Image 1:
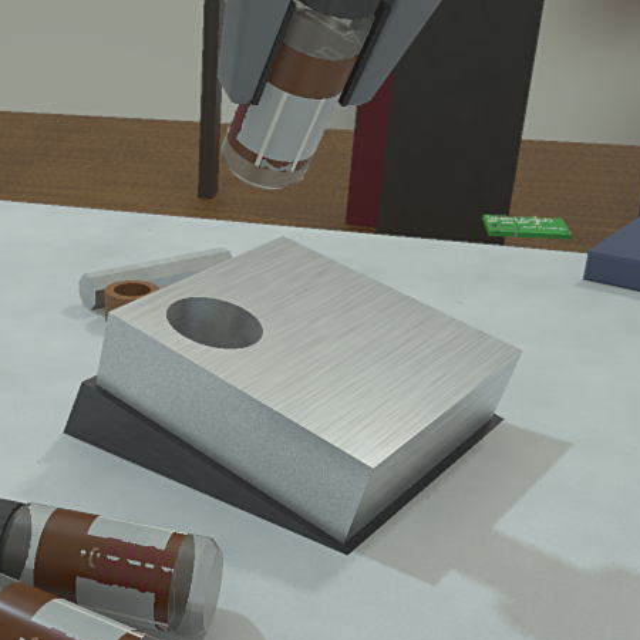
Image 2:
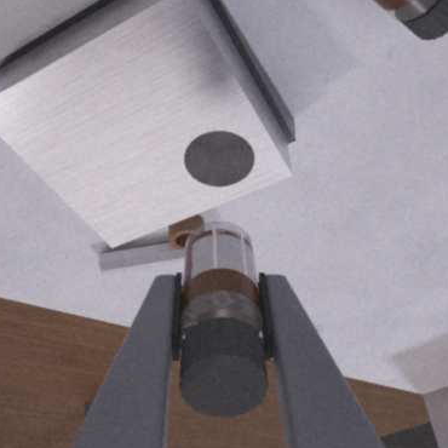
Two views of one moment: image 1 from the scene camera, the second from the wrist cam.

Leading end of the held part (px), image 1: (260, 166)
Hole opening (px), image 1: (214, 322)
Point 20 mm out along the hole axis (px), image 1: (232, 253)
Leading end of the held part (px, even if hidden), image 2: (218, 246)
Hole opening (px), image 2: (219, 160)
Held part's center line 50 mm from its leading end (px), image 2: (223, 369)
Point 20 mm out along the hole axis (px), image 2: (219, 197)
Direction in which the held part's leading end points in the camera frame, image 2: [0.00, -0.52, 0.85]
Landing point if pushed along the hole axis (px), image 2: (218, 155)
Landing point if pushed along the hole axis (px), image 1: (218, 325)

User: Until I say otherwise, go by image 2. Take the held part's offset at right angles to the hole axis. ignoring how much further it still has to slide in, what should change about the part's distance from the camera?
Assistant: make it farther

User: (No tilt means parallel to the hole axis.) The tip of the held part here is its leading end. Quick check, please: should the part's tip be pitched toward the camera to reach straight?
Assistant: Yes

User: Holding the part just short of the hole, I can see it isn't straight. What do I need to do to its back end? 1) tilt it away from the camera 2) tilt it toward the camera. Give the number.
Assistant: 1

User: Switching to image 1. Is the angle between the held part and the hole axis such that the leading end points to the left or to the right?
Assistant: Left

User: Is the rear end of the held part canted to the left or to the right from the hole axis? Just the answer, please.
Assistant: Right

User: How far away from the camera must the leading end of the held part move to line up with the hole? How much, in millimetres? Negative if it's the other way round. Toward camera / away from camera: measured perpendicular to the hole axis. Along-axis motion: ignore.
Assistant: 1.4

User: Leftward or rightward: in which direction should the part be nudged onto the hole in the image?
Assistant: Leftward
